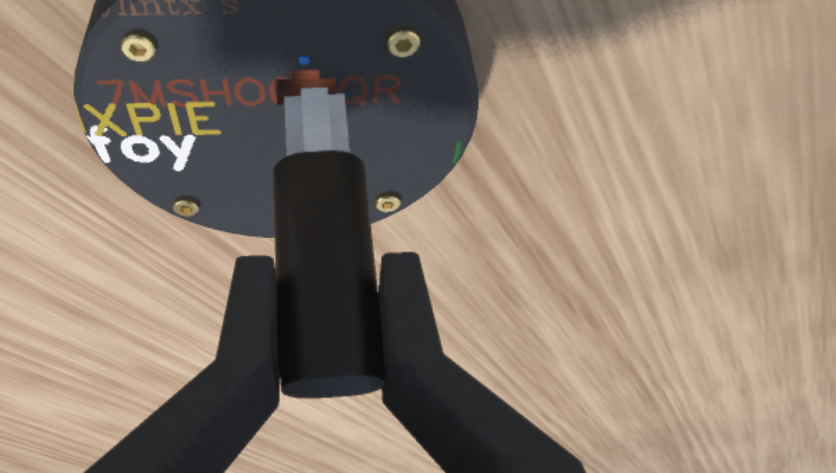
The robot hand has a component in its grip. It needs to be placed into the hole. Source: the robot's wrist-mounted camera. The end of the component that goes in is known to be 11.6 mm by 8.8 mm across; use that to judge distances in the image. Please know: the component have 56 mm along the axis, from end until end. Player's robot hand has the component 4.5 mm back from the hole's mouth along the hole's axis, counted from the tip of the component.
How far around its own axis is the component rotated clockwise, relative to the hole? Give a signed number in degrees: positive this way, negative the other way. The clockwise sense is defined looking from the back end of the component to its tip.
0
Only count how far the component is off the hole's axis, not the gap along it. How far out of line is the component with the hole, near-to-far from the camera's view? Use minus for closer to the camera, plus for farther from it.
-0.7 mm
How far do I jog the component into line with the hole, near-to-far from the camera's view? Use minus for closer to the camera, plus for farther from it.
+0.7 mm
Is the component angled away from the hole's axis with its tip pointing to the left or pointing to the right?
left
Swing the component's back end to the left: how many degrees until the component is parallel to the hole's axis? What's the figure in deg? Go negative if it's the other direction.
3
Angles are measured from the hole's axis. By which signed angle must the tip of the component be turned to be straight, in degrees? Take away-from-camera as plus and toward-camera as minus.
+6°
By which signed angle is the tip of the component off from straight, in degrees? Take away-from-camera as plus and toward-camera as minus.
-6°
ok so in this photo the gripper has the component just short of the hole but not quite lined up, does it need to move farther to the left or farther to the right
farther to the left
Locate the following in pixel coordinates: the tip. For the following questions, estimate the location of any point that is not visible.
(314, 105)
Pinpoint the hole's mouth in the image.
(305, 92)
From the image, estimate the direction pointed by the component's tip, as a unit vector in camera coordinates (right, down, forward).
[-0.07, -0.86, 0.50]
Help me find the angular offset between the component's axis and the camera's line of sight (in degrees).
51°
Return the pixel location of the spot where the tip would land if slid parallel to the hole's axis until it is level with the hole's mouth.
(314, 89)
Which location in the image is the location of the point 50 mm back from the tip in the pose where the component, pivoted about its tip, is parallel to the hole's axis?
(316, 337)
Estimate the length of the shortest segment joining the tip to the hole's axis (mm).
1.9 mm
